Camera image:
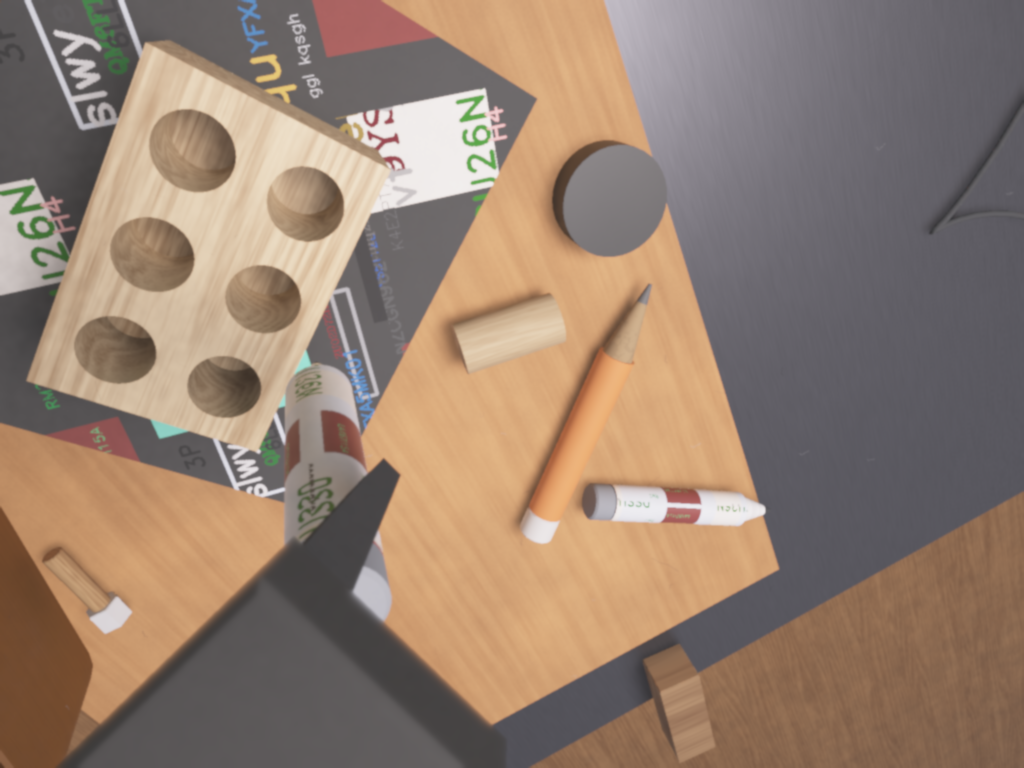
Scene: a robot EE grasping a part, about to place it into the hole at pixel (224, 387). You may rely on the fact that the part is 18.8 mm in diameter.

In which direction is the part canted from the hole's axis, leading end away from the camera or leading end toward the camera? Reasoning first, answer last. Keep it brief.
If it were straight, the part would be seen about 24° from end-on
It's seen about 23° from end-on
Its rear end leans 24 - 23 = 1° toward the camera, so its leading end points away from the camera
Final answer: Away
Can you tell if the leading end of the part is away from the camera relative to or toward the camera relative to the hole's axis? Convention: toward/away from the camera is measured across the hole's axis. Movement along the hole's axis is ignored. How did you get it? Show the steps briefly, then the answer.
Leading end at (316, 364), hole at (224, 387)
Gap along the axis ≈ 24.7 mm
Pushed straight in, it lands at (314, 335)
Its miss has a component of 60.1 px toward the camera
Scale that way ≈ 2.63 px/mm
Offset = 60.1 / 2.63 = 22.9 mm
Final answer: Toward
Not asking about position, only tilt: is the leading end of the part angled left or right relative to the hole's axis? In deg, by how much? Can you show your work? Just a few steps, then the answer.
Leading end at (316, 364)
50 mm back along its center line: (323, 439)
If it were straight, that would be at (320, 444)
The difference has a component of 2.2 px right
At about 4.03 px/mm, that's 2.2 / 4.03 = 0.5 mm
Its rear end leans asin(0.5 / 50) = 1° that way, so its leading end points left
Final answer: Left, 1°
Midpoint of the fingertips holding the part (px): (335, 520)
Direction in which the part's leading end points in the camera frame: [-0.28, -0.41, 0.87]
